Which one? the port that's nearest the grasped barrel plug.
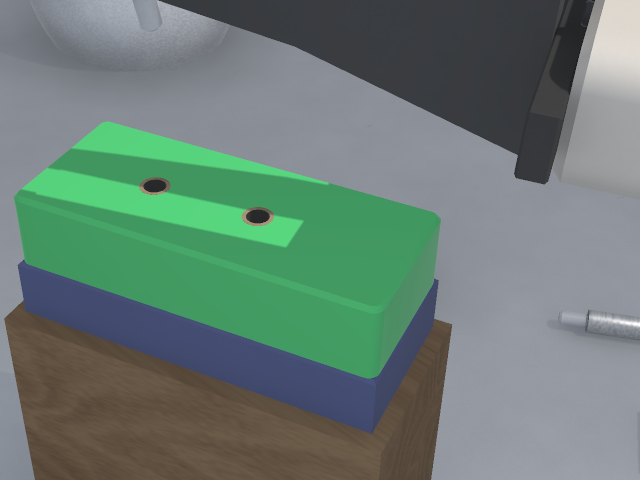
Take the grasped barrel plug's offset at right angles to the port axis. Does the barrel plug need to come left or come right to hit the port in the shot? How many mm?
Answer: Left, 2 mm

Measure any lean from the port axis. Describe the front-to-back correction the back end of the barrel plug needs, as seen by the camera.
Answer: Leaning away from the camera

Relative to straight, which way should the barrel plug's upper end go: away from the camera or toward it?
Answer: Its upper end should go away from the camera.

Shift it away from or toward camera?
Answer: Toward

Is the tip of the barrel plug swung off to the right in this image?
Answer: Yes.

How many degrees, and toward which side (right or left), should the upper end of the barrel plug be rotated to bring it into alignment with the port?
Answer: 11° to the right

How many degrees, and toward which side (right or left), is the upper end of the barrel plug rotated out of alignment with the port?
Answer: 11° to the left
